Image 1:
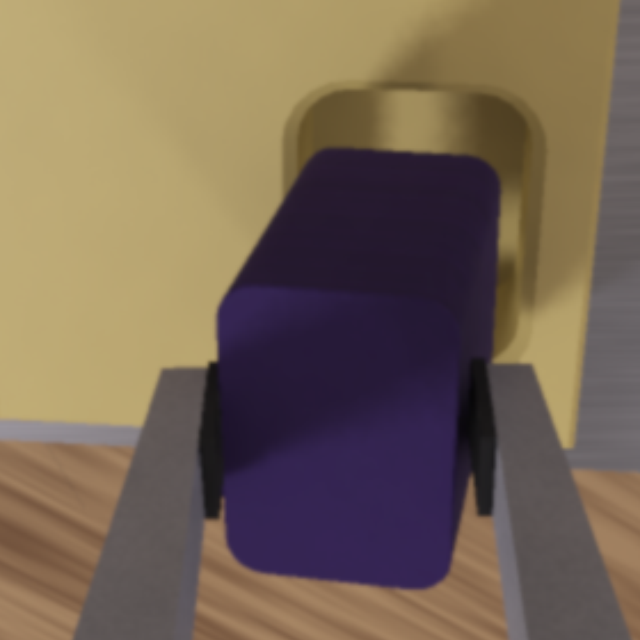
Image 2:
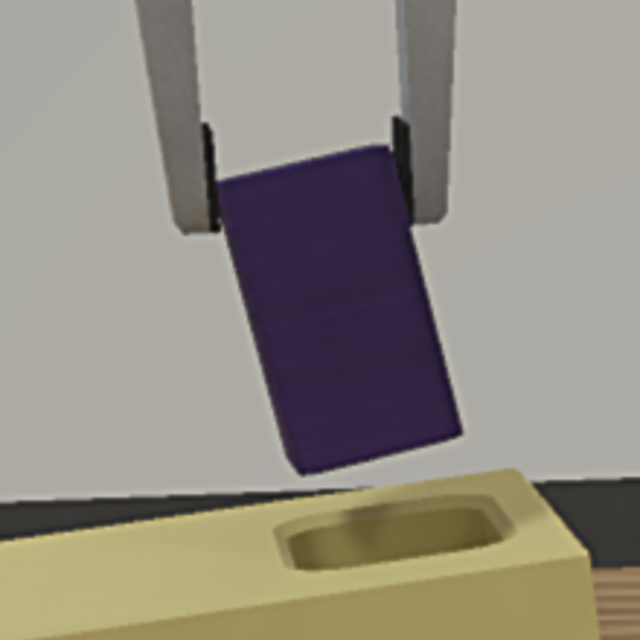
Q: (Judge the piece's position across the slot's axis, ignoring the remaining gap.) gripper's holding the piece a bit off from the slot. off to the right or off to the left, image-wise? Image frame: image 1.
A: to the left

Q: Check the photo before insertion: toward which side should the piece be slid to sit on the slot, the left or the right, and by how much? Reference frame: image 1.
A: The right, 1.0 mm

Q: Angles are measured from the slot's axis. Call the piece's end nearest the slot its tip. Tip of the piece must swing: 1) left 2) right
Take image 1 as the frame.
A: 1

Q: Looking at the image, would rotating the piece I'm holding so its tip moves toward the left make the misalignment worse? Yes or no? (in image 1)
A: No

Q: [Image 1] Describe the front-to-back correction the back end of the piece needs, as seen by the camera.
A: Leaning away from the camera
